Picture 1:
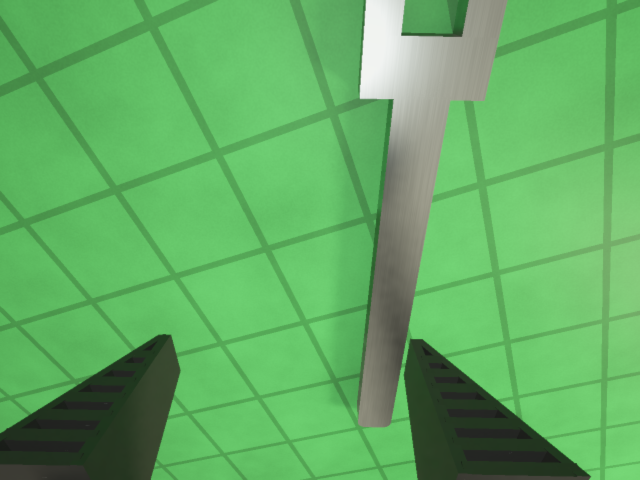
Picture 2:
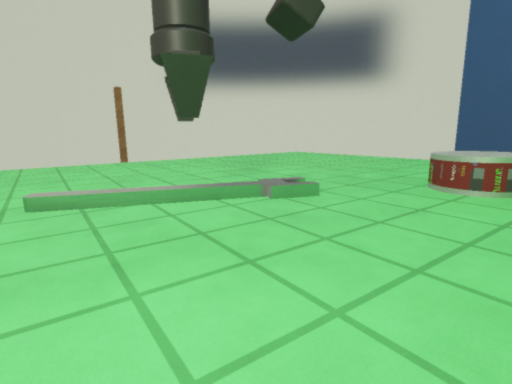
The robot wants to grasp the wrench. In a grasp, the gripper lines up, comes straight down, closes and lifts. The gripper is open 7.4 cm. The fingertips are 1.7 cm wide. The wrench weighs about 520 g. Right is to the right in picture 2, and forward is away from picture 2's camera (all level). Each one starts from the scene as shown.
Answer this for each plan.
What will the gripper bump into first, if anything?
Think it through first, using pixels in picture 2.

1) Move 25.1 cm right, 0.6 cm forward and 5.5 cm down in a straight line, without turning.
Path of the gripper's tip: [187, 119] to [431, 170]
Height above the table: 7.2 cm to 1.6 cm
After 23.2 cm, a finger hits the can at [450, 155].
Answer: The can

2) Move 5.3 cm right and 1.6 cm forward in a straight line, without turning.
Path of the gripper's tip: [187, 119] to [240, 119]
Height above the table: 7.2 cm to 7.2 cm
Nothing is in the way.
Answer: Nothing

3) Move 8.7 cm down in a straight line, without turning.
Path of the gripper's tip: [187, 119] to [191, 204]
Height above the table: 7.2 cm to -1.5 cm
After 6.1 cm, a finger hits the wrench at [183, 186].
Answer: The wrench

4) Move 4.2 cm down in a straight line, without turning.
Path of the gripper's tip: [187, 119] to [189, 161]
Height above the table: 7.2 cm to 3.0 cm
Nothing is in the way.
Answer: Nothing

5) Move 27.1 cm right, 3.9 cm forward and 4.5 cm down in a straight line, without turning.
Path of the gripper's tip: [187, 119] to [433, 158]
Height above the table: 7.2 cm to 2.7 cm
After 23.3 cm, a finger hits the can at [433, 154].
Answer: The can
